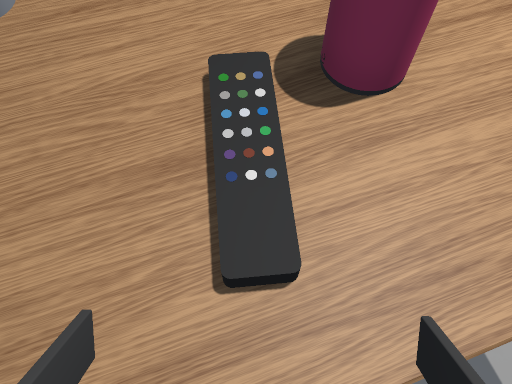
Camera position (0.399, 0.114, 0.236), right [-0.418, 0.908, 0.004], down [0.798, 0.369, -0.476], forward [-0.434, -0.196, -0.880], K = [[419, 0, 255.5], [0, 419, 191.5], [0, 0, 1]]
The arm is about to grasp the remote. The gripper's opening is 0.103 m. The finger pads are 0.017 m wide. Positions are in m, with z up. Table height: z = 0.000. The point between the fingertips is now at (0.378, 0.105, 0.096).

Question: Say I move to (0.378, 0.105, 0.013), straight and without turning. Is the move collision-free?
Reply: Yes

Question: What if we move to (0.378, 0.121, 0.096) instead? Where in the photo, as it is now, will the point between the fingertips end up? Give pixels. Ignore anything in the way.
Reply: (302, 359)

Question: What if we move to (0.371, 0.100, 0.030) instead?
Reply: (251, 342)

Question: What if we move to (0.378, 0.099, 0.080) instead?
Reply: (240, 337)
